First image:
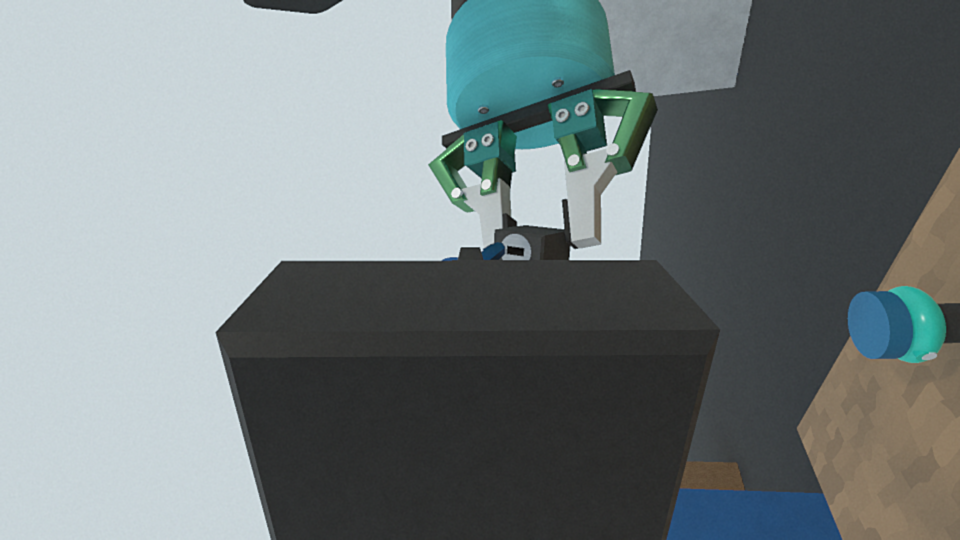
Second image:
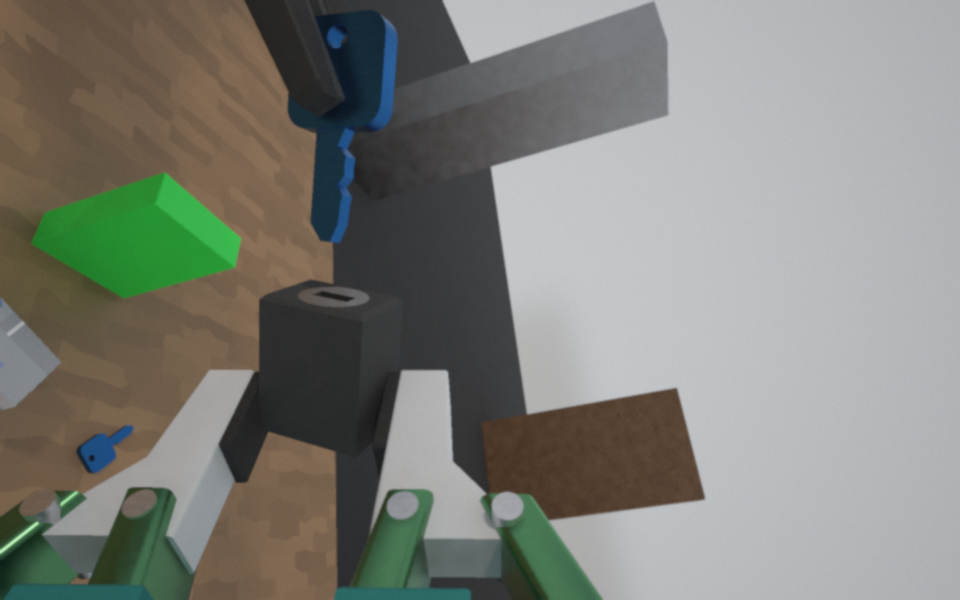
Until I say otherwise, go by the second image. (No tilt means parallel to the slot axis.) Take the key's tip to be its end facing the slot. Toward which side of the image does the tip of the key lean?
Left
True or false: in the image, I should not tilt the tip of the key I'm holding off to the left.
True
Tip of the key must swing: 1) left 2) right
2
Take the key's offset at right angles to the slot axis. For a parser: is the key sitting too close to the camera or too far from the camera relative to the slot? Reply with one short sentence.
It is too close to the camera.
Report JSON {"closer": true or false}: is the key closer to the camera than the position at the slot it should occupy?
{"closer": true}
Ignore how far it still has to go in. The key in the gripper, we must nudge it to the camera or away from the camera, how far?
Away from the camera, 2.8 mm.
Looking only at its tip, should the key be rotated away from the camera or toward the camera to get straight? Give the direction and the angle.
Away from the camera, 14°
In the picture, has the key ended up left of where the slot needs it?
Yes
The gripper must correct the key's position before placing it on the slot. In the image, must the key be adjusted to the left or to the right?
To the right
